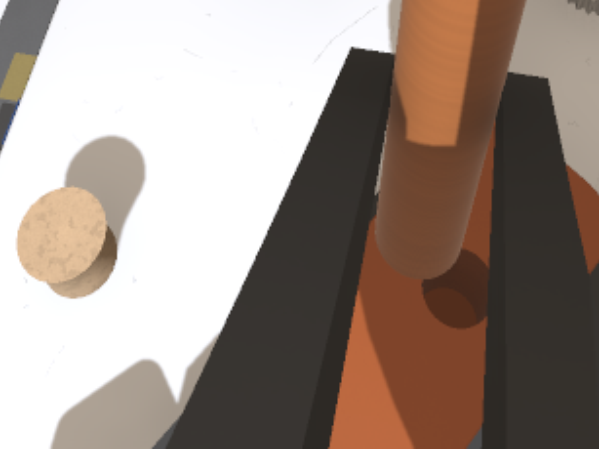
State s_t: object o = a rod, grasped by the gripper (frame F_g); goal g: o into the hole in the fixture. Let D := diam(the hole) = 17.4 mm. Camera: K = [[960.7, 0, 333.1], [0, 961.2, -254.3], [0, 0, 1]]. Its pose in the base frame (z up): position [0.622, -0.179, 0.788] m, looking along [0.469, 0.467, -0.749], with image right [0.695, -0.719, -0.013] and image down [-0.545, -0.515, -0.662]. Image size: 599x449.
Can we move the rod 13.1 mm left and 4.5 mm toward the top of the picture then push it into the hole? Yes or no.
No. That move goes the wrong way. Tilt the rod's top 2.0° left and 7.8° toward the bottom of the picture, pivoting on its tip. Shift the rod 13.1 mm right and 4.5 mm toward the top of the picture. Then slide it straight in.
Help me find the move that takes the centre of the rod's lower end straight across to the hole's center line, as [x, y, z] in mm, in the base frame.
[12.4, -6.3, 0.0]
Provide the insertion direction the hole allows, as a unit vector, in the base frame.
[0.00, 0.00, -1.00]
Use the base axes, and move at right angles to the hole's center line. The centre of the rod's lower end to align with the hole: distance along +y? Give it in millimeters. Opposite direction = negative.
-6.3
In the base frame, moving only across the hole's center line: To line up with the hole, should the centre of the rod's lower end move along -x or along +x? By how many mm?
12.4 mm +x
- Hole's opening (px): x=458, y=287
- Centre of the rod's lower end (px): x=418, y=232
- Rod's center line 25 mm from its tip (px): x=430, y=170
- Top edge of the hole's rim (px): x=455, y=247
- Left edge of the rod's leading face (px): x=375, y=232
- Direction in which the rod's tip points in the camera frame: [-0.02, 0.76, 0.65]
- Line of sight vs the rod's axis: 23.1°
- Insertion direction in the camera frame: [0.01, 0.66, 0.75]
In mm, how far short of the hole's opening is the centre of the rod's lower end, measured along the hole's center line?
Hard to tell from nearly end-on: about 50 to 78 mm. A side view would help.
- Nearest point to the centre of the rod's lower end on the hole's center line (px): x=486, y=206
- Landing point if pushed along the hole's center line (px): x=404, y=308
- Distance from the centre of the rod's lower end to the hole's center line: 13.9 mm
